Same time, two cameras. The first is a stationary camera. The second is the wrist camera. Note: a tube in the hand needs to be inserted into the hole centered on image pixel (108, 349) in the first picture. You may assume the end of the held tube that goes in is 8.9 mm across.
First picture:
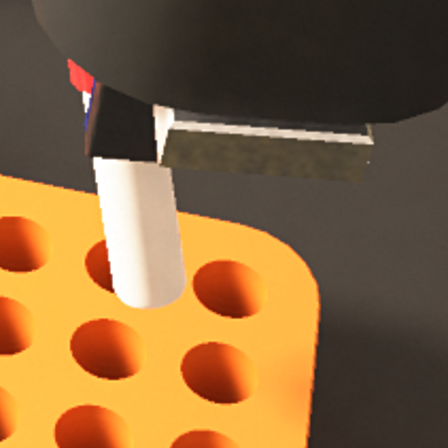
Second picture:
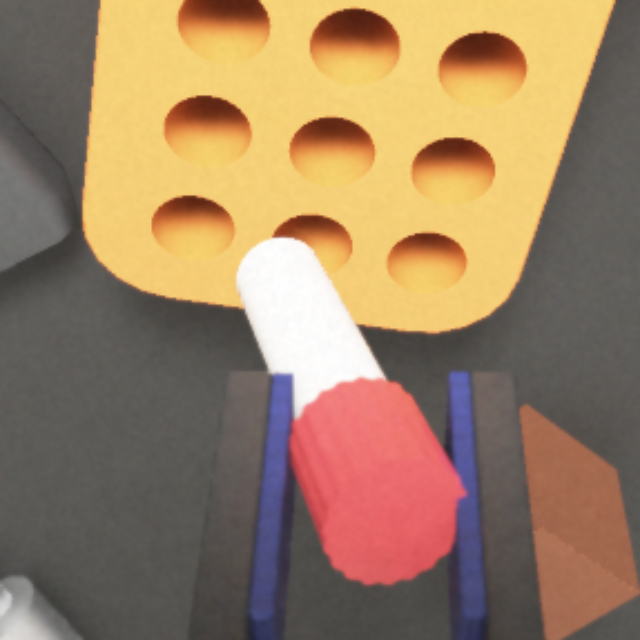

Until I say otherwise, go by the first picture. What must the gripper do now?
Swing the tube's tail end 17° to the right and 13° nearer to the camera, pivoting on its leading end. Shift the tube 3.7 mm to the left and 4.4 mm further from the camera. Then slide it straight in.
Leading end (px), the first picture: (151, 290)
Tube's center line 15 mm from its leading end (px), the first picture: (135, 186)
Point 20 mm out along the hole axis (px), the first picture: (129, 247)
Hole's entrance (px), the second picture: (332, 152)
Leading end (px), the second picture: (277, 273)
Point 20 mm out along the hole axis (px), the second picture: (325, 266)
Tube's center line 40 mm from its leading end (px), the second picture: (386, 502)
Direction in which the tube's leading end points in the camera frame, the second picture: [-0.33, -0.32, 0.89]
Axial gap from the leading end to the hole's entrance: 18.2 mm
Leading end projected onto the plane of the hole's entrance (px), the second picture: (288, 170)
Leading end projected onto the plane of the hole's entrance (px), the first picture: (131, 382)
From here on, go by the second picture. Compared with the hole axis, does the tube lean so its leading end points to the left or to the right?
Left
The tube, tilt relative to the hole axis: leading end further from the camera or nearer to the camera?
Further
